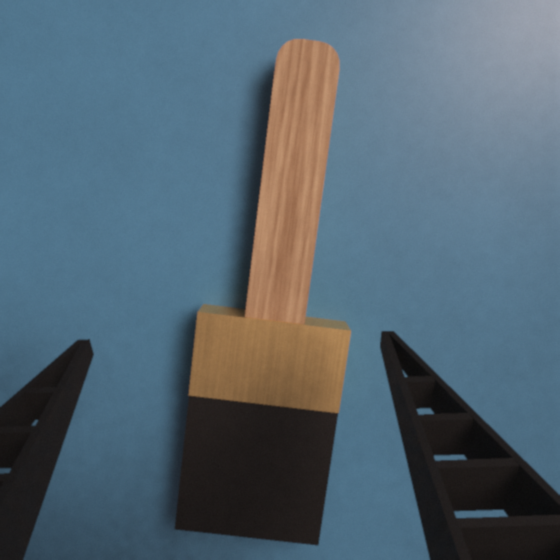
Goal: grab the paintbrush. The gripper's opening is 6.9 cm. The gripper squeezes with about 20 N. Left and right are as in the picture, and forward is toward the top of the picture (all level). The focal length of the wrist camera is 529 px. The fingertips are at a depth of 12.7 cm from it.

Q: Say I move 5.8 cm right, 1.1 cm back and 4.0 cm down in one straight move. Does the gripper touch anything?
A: Yes

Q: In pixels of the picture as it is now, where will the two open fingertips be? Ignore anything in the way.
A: [319, 344] and [535, 338]

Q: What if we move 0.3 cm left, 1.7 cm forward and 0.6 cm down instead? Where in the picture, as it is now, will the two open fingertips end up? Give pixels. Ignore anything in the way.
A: [84, 274] and [365, 266]

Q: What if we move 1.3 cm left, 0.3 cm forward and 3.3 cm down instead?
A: [85, 307] and [315, 301]

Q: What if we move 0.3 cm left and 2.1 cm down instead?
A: [105, 327] and [353, 320]

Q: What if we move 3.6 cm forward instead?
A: [84, 194] and [384, 186]

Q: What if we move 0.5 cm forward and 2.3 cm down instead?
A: [118, 308] and [365, 301]
